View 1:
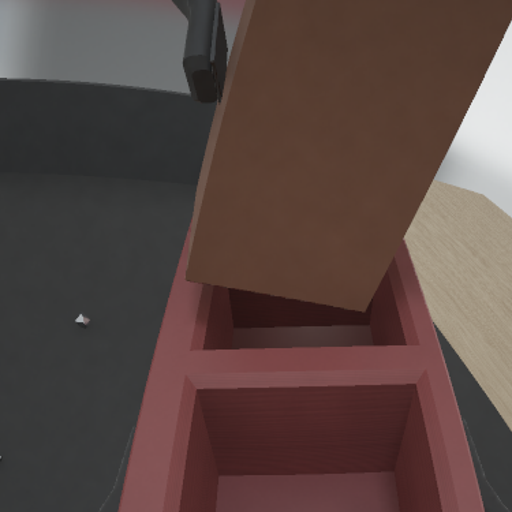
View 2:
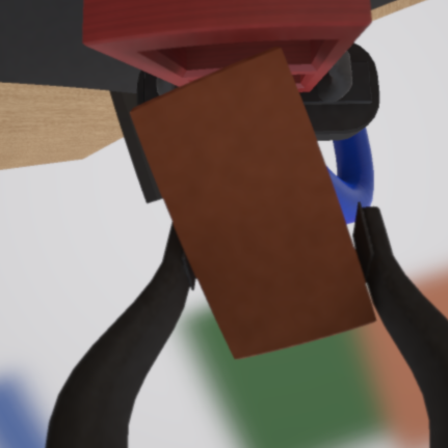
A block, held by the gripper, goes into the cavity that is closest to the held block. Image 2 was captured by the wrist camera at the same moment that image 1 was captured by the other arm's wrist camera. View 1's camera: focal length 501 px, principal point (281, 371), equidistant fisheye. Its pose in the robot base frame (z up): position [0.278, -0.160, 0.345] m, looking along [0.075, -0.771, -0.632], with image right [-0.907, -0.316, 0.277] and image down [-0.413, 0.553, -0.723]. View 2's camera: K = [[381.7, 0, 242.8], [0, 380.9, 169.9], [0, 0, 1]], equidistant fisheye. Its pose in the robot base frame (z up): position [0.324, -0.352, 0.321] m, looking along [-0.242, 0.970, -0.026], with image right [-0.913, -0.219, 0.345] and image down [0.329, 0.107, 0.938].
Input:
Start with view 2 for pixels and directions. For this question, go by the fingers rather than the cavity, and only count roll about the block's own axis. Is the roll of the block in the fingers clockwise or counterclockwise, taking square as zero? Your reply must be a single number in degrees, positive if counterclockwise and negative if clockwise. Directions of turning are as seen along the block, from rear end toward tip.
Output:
+5
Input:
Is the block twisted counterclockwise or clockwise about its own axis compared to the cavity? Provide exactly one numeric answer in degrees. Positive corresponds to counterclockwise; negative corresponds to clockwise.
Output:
+5
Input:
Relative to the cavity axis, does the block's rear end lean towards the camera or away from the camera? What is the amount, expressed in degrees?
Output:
towards, 2°
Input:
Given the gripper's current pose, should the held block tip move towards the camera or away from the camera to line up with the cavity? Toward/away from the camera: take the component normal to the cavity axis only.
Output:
away
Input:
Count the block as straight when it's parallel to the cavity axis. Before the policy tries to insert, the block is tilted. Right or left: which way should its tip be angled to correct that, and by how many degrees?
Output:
Right, 19 degrees
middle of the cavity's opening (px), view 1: (302, 278)
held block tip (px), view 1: (271, 246)
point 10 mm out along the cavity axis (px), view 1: (301, 240)
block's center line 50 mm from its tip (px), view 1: (349, 29)
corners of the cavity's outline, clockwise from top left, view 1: (221, 235), (378, 231), (408, 338), (201, 343)
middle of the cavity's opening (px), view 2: (243, 61)
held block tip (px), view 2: (218, 83)
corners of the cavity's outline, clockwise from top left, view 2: (147, 52), (329, 41), (311, 70), (187, 76)
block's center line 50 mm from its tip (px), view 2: (285, 258)
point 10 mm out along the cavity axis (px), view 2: (245, 97)
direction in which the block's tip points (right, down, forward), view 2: [-0.36, -0.93, -0.07]
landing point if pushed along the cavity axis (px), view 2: (217, 60)
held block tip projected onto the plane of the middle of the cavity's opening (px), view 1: (273, 269)
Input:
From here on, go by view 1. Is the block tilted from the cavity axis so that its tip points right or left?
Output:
left
